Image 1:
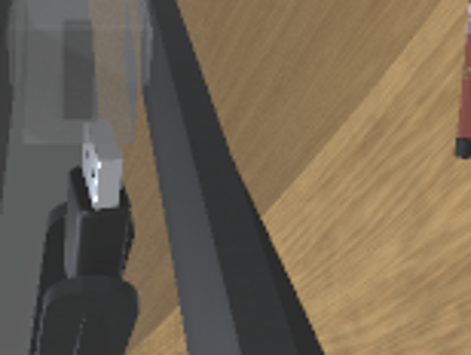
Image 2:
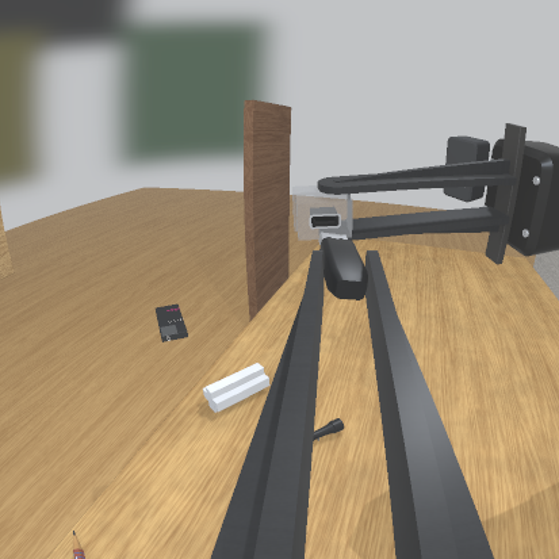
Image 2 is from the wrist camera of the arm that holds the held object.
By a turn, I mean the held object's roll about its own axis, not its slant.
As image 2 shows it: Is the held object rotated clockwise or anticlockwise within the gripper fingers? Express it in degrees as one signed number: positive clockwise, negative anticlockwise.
11
